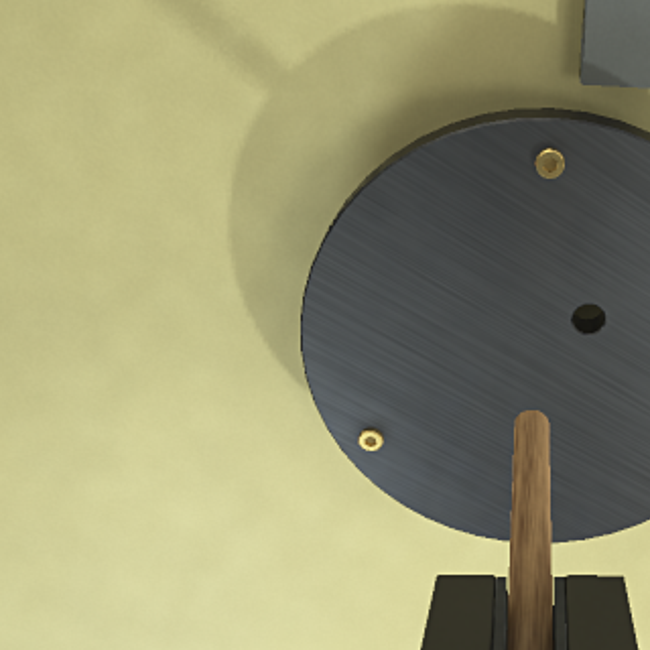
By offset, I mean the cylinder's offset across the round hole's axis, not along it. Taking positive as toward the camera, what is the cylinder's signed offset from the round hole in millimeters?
-2.3 mm
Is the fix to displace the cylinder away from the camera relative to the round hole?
No
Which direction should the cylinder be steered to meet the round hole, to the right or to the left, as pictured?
It should be steered to the right.
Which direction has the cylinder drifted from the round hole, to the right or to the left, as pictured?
It has drifted to the left.
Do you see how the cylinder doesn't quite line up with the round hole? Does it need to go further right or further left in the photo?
It needs to go further right.
